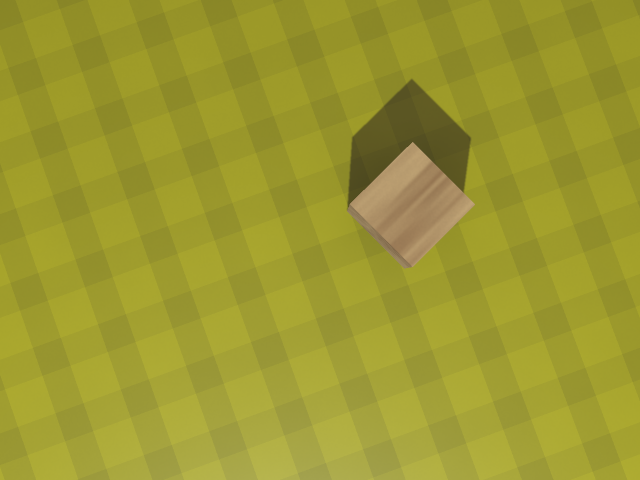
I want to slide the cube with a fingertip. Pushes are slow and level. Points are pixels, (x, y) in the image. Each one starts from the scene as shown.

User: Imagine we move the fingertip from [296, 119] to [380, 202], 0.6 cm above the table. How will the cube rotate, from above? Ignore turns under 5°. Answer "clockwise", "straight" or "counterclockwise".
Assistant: counterclockwise

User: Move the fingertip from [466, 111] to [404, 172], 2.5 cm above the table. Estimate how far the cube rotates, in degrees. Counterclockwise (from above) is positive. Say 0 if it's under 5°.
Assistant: 36

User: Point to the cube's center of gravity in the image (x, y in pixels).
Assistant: [408, 208]
